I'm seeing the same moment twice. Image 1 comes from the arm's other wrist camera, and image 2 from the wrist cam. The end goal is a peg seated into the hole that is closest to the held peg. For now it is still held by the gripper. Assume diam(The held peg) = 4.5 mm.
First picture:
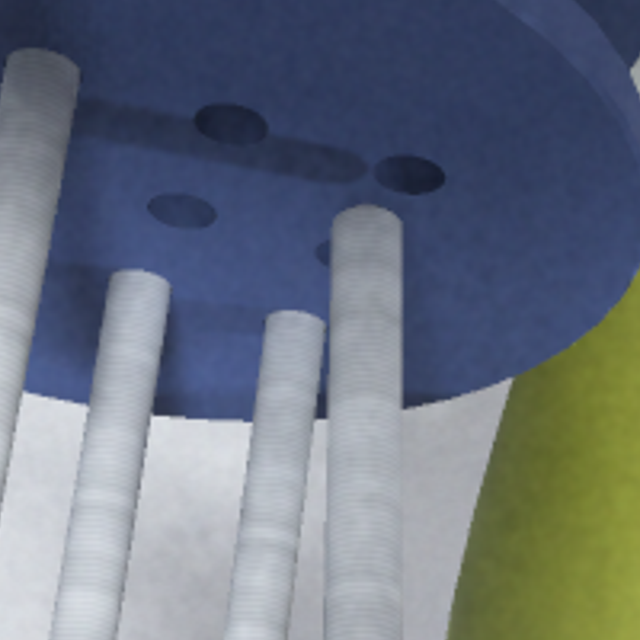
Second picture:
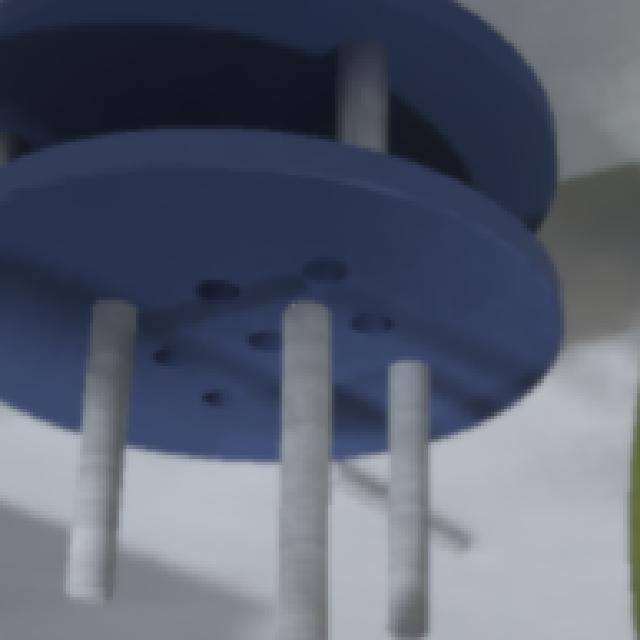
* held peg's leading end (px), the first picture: [367, 217]
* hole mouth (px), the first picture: [409, 175]
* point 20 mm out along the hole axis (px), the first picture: [378, 455]
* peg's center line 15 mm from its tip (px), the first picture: [364, 422]
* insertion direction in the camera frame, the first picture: [0.09, -0.92, 0.38]
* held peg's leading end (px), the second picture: [307, 309]
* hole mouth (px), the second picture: [325, 270]
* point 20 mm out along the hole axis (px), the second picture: [320, 458]
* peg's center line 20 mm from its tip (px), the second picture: [304, 489]
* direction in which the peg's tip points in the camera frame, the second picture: [0.00, -0.90, 0.44]
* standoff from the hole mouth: 3.4 mm
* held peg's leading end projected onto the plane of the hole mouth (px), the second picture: [308, 278]
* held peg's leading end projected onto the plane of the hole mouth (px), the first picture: [372, 171]
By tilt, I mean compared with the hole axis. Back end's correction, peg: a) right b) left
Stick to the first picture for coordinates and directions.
b
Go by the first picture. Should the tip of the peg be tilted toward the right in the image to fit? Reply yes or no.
yes
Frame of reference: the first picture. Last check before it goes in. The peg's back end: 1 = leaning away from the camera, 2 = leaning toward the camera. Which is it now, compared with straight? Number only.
2
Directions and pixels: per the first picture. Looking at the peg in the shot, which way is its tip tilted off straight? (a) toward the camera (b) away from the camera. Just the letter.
b
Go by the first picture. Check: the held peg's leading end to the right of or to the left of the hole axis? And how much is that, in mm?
left, 2.4 mm
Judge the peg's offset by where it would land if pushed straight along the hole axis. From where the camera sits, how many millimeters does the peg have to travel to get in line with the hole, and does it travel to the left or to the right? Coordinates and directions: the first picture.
2.4 mm, to the right
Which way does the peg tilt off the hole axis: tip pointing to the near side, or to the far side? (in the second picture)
far side
